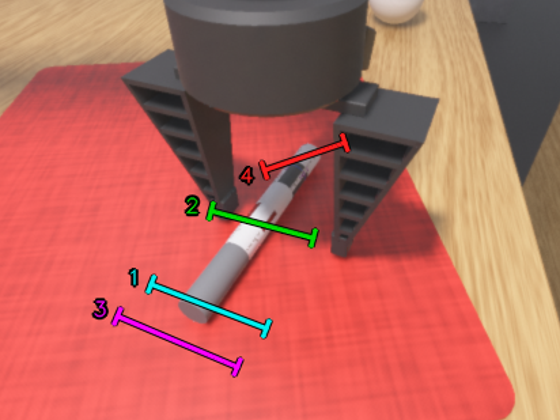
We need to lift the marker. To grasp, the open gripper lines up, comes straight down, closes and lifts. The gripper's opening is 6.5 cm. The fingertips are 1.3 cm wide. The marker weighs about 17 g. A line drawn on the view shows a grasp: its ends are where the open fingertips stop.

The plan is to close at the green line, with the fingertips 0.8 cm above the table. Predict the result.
It's held firmly, and lifts cleanly.
